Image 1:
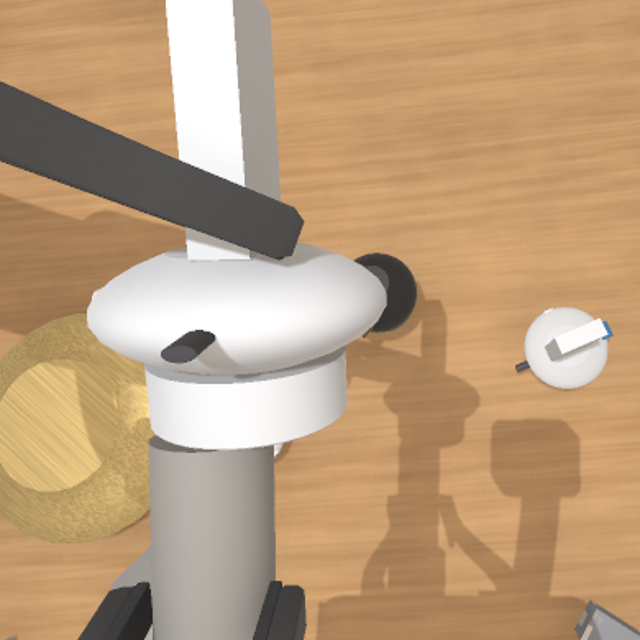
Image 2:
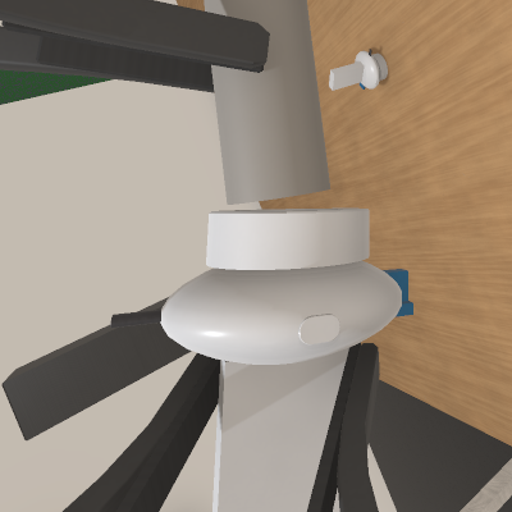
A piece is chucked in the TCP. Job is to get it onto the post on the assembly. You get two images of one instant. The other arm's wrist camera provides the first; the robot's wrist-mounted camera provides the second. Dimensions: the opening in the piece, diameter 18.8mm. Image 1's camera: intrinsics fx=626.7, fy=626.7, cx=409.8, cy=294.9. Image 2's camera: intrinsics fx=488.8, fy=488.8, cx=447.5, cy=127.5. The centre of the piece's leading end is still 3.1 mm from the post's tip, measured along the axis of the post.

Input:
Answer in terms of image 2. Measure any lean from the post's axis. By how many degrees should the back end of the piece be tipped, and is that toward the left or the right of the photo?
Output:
8°, toward the right.
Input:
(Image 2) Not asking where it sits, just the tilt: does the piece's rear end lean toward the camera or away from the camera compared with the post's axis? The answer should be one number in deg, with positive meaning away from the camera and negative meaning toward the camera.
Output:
-2
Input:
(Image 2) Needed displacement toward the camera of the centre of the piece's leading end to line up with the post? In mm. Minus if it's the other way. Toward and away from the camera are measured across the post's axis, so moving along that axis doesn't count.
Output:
6
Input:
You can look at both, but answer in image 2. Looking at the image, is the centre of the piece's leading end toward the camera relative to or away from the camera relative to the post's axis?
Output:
away
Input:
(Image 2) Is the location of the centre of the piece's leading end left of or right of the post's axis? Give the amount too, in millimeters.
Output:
right, 2 mm
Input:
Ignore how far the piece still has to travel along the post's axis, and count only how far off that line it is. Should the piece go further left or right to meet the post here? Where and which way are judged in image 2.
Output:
left
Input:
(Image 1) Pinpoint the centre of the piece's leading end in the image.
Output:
[252, 410]
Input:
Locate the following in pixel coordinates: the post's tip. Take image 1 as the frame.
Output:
[212, 435]
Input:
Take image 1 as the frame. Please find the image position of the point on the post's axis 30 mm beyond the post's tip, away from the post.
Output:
[209, 230]
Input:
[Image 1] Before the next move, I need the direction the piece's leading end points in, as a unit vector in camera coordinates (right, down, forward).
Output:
[0.02, 0.98, 0.19]
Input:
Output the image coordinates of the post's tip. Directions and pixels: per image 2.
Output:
[280, 196]
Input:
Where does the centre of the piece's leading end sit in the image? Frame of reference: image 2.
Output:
[292, 209]
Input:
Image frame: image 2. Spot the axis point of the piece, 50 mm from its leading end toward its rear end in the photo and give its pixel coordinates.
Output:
[283, 500]
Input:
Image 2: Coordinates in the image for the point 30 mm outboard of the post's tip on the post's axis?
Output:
[301, 368]
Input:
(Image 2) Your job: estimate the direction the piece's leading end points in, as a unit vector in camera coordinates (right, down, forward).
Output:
[-0.01, -0.99, 0.14]
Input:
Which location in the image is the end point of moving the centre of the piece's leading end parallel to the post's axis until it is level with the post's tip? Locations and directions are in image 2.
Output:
[290, 193]
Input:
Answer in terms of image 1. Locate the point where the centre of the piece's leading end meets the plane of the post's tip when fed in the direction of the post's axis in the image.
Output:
[253, 430]
